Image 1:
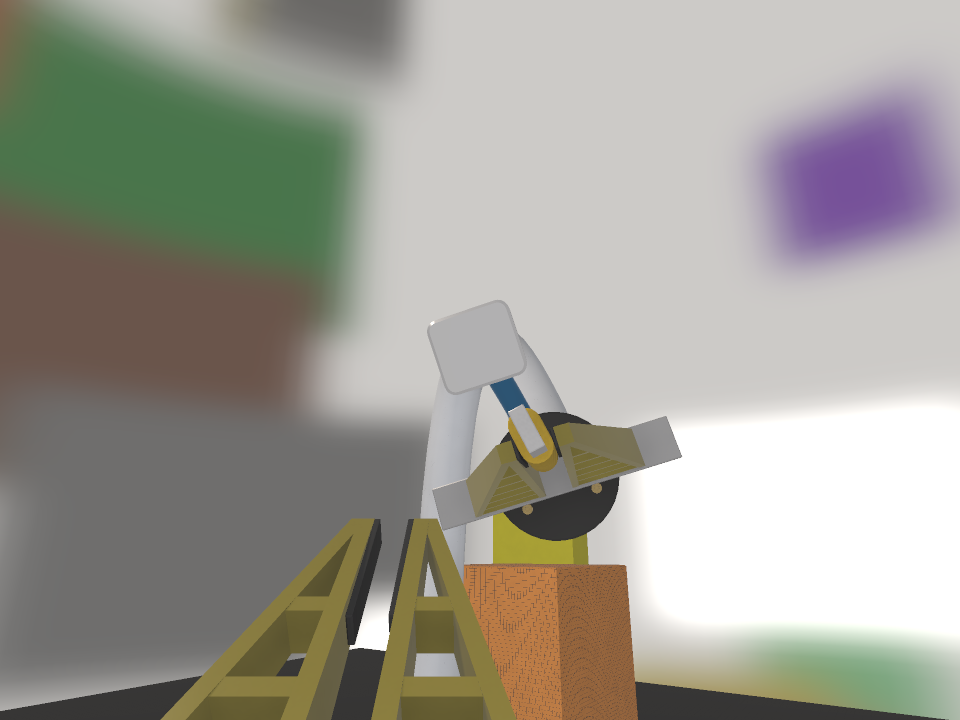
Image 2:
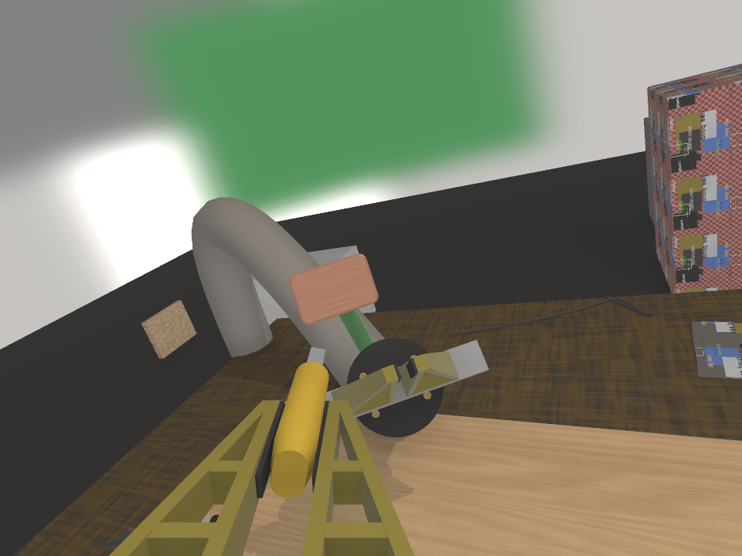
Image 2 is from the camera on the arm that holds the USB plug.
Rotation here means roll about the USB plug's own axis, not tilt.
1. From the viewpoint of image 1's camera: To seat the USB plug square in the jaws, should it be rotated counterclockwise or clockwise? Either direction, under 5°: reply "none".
clockwise

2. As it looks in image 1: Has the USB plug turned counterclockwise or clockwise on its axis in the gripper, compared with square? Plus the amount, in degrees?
counterclockwise, 11°
